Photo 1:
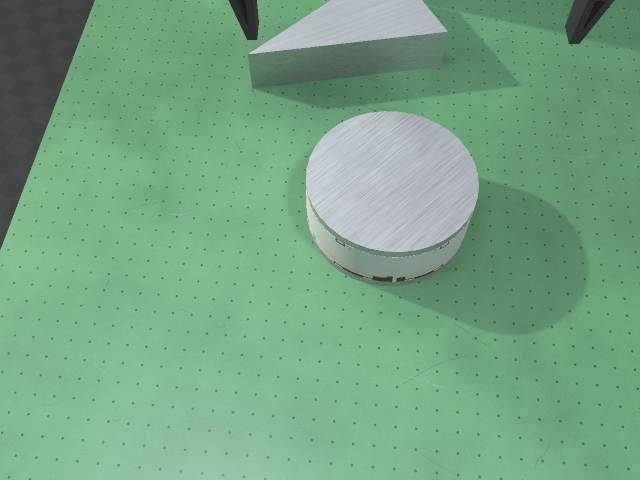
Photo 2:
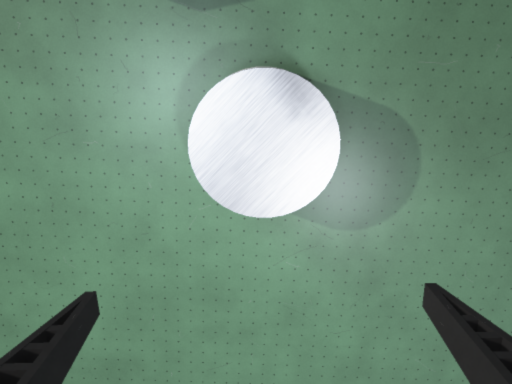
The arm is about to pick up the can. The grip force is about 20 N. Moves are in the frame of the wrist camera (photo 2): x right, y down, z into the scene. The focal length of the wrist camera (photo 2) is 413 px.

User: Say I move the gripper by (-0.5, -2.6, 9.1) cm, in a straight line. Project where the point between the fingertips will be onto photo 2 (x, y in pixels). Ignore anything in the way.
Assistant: (248, 206)

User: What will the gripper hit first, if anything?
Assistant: Nothing

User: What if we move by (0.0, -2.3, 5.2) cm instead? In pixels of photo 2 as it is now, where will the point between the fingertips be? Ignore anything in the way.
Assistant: (259, 215)

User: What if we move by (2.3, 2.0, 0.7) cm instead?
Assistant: (328, 354)

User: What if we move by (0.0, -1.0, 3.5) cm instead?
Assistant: (259, 250)

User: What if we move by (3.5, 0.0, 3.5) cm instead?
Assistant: (346, 276)
